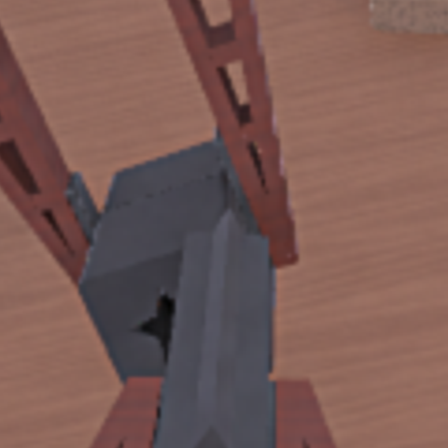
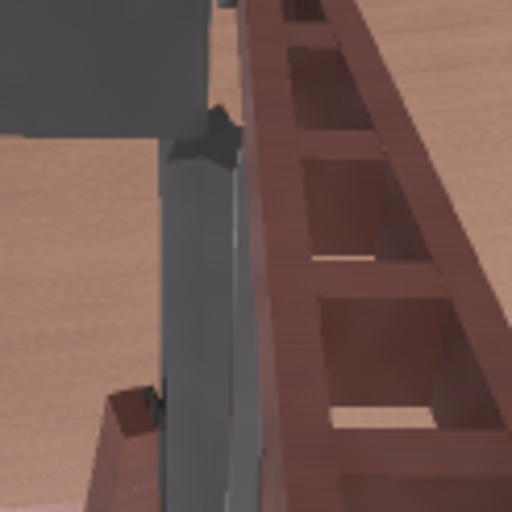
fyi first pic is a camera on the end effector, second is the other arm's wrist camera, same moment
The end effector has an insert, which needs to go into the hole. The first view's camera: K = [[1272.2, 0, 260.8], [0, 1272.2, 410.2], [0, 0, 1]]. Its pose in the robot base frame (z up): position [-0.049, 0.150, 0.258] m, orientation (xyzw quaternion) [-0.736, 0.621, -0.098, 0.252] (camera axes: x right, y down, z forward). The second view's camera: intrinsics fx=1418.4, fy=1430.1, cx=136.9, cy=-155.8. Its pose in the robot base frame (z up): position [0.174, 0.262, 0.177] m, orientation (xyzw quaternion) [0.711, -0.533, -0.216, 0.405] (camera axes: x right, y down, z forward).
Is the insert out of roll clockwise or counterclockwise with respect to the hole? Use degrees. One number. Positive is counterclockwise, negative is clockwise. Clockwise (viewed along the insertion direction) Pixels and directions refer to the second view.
-23

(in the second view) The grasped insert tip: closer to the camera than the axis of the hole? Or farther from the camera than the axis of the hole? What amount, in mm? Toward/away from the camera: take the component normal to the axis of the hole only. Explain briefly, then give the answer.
The second view: tip at [209, 136], hole at [99, 69]
The first view: tip at [227, 248], hole at [177, 328]
Let g be the gap along the axis, d the offset away from the second view's camera, and s the offset to the right in the second view
s ≈ 11.6 mm
In the second view it looks 6.9 mm out along the axis: 0.81 g - 0.58 d + 0.03 s = 6.9
In the first view it looks -12.3 mm out along the axis: 0.49 g + 0.76 d - 0.43 s = -12.3
Solving: g = 0.8 mm, d = -10.2 mm
Answer: 10.2 mm closer

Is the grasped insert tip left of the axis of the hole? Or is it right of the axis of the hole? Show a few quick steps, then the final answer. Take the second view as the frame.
Tip at [209, 136], hole at [99, 69]
Gap along the axis ≈ 0.9 mm
Pushed straight in, it lands at [209, 130]
Its miss has a component of 110.6 px right
Scale that way ≈ 9.49 px/mm
Offset = 110.6 / 9.49 = 11.7 mm
Answer: Right
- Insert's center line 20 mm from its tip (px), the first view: [222, 313]
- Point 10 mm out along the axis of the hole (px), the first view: [171, 363]
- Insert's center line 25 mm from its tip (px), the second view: [207, 321]
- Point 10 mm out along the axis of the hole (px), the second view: [100, 143]
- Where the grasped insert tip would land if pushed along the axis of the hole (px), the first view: [227, 245]

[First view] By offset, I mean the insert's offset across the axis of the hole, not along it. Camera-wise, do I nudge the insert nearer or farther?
farther

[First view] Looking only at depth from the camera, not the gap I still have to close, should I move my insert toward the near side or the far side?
Toward the far side.
